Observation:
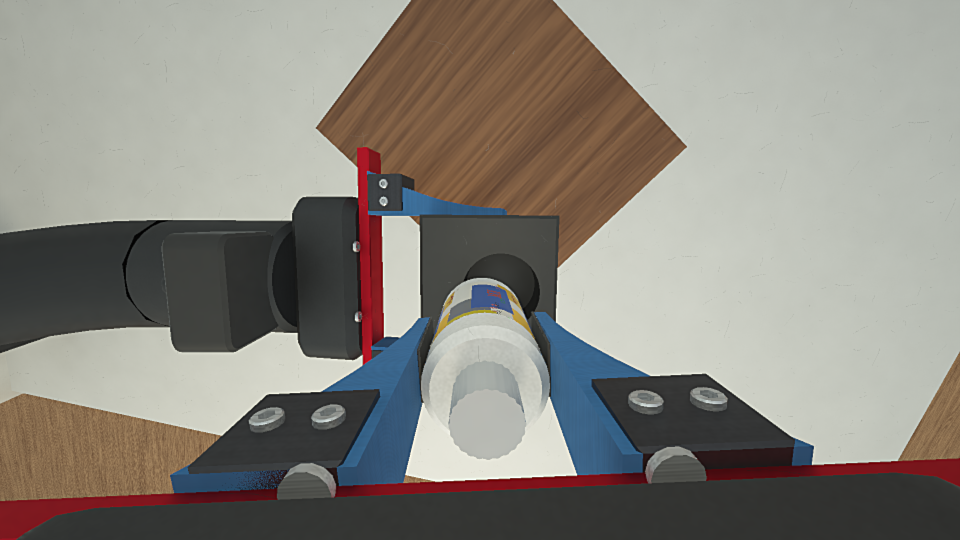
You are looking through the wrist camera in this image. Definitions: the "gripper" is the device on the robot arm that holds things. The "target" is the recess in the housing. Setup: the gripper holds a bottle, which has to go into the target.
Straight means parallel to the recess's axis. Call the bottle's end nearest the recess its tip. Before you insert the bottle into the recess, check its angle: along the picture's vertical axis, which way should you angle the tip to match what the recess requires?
Down

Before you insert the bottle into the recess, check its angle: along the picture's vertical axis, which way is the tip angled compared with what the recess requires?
Up

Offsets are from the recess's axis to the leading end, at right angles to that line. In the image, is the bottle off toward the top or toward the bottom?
Bottom

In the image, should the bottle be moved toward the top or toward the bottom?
Top

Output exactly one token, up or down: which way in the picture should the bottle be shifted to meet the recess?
up

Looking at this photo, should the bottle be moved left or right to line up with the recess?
It should be moved right.

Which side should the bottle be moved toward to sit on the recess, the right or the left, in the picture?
right

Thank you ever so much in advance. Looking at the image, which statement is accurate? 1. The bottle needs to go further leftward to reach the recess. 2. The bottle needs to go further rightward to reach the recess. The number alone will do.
2

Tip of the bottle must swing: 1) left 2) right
2
